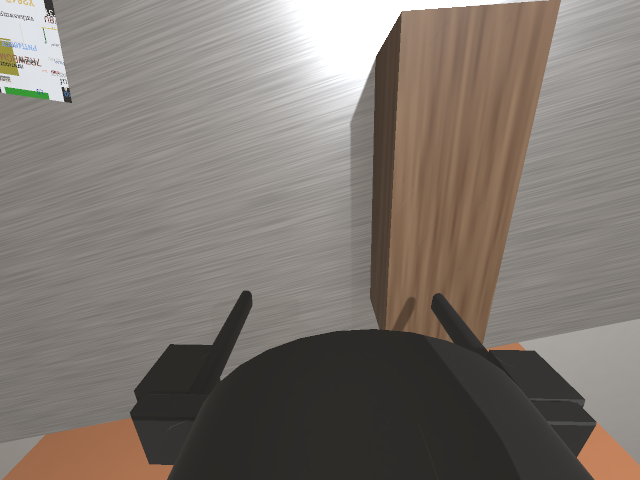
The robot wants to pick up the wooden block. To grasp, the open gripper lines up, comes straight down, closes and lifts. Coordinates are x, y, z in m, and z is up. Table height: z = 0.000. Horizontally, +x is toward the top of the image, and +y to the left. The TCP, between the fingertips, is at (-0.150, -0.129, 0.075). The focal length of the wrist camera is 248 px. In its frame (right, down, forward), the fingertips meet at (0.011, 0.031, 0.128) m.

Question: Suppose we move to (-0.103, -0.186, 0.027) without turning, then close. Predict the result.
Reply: It's held firmly, and lifts cleanly.

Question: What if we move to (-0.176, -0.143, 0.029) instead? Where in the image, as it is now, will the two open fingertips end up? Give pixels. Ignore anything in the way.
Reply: (293, 292) and (419, 294)

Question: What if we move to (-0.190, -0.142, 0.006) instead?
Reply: (295, 291) and (405, 292)

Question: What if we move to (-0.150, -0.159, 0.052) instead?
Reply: (312, 276) and (466, 279)

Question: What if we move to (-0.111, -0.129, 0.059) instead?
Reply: (254, 216) and (430, 218)
